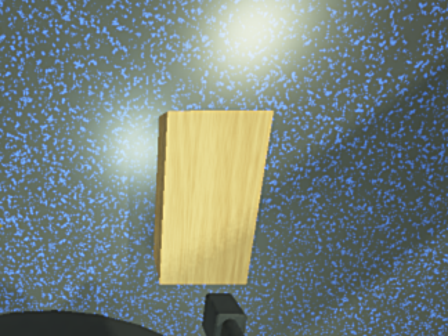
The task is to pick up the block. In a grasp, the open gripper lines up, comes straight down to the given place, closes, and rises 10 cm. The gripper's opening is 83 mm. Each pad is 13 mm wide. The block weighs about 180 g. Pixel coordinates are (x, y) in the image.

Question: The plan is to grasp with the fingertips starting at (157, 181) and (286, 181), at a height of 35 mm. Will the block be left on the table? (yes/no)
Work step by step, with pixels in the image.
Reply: Way in: clear.
The fingers overlap it by 12 mm from their tips.
Width at the pads: 59 mm
Once gripped, the pads press on it head-on.
Weight: about 180 g
Center of mass: (201, 198), 13 mm horizontally from the middle of where it's gripped
The pads can hold that.
Answer: no
